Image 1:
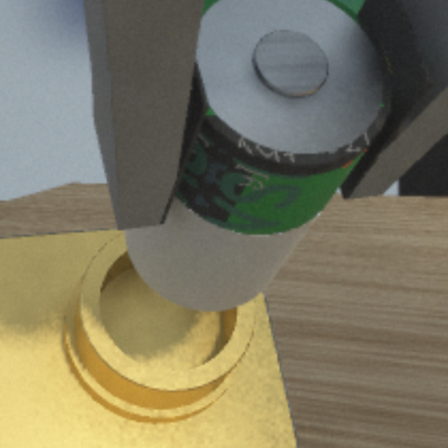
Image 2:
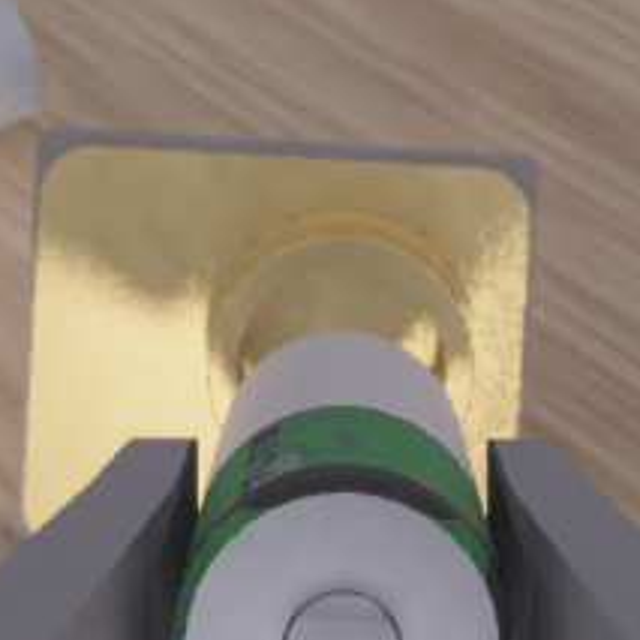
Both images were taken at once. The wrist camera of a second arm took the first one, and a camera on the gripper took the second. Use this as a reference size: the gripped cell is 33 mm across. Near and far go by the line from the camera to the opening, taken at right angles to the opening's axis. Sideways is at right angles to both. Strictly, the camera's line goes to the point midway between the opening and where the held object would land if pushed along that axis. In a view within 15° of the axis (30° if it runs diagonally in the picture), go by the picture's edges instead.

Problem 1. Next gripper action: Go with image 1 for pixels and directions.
It's lined up and straight, so push it straight in.
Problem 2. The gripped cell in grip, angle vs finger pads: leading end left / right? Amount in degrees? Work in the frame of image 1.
Left, 0.2 deg
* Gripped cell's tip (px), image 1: (204, 236)
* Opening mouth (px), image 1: (169, 303)
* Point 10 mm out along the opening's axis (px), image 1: (176, 288)
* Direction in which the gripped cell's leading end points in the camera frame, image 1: [-0.21, 0.41, 0.88]
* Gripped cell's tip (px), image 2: (341, 451)
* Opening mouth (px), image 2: (341, 371)
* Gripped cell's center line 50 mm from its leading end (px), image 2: (341, 601)
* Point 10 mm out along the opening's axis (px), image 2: (341, 387)
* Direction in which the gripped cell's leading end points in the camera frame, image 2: [-0.01, -0.01, 1.00]
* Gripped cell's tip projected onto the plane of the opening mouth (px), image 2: (341, 375)
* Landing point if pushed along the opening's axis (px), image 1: (170, 306)
